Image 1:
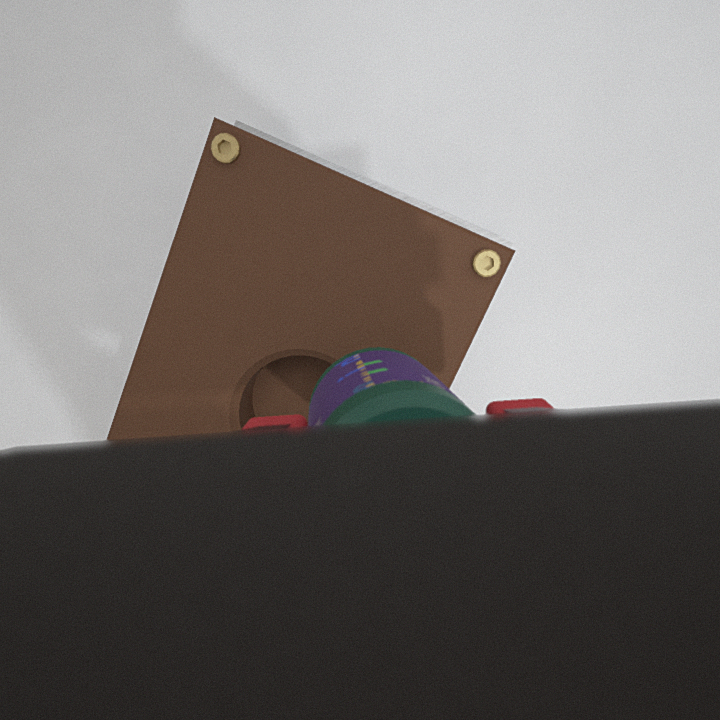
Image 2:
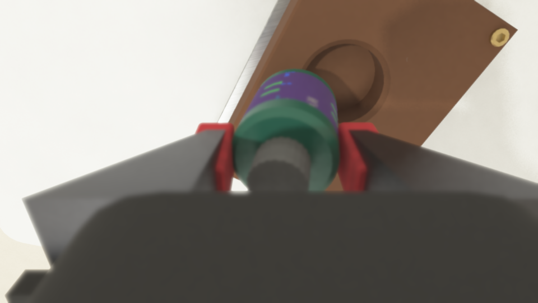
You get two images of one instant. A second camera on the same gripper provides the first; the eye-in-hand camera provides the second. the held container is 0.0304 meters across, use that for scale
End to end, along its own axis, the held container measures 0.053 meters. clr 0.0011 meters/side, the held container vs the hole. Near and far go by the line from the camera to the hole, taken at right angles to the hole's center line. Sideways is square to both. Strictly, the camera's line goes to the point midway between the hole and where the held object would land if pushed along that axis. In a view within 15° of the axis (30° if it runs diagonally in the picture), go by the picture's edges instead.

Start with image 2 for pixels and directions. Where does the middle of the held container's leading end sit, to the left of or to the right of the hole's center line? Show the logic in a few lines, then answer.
Leading end at (295, 107), hole at (343, 87)
Gap along the axis ≈ 10.6 mm
Pushed straight in, it lands at (293, 98)
Its miss has a component of 50.7 px to the left
Scale that way ≈ 2.56 px/mm
Offset = 50.7 / 2.56 = 19.8 mm
Answer: left
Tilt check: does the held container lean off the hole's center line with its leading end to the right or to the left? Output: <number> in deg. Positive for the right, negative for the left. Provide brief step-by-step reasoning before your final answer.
Leading end at (295, 107)
50 mm back along its center line: (278, 181)
If it were straight, that would be at (308, 182)
The difference has a component of 27.2 px to the left
At about 4.01 px/mm, that's 27.2 / 4.01 = 6.8 mm
Its rear end leans asin(6.8 / 50) = 8° that way, so its leading end points to the right
Answer: 8
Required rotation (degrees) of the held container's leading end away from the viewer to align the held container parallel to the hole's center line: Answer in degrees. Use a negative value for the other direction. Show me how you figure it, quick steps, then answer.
Leading end at (295, 107)
50 mm back along its center line: (278, 181)
If it were straight, that would be at (308, 182)
The difference has a component of 10.6 px toward the viewer
At about 3.44 px/mm, that's 10.6 / 3.44 = 3.1 mm
Its rear end leans asin(3.1 / 50) = 4° that way, so its leading end points away from the viewer
Answer: -4
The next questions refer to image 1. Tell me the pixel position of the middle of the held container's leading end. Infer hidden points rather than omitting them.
(374, 410)
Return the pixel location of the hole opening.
(300, 419)
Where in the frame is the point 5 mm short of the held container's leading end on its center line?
(377, 417)
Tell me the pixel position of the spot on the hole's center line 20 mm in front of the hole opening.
(285, 449)
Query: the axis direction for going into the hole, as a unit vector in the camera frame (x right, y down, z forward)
[0.03, -0.20, 0.98]
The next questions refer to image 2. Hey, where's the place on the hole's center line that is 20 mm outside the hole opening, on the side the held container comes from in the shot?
(354, 105)
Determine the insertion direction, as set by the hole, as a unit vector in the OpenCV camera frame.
[0.00, -0.48, 0.88]
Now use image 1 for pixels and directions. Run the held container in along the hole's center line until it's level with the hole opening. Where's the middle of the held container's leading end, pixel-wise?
(375, 397)
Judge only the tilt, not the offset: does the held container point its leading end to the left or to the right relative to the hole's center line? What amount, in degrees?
left, 8°
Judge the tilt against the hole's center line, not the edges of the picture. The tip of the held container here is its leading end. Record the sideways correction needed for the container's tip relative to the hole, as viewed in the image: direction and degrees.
Right, 8°
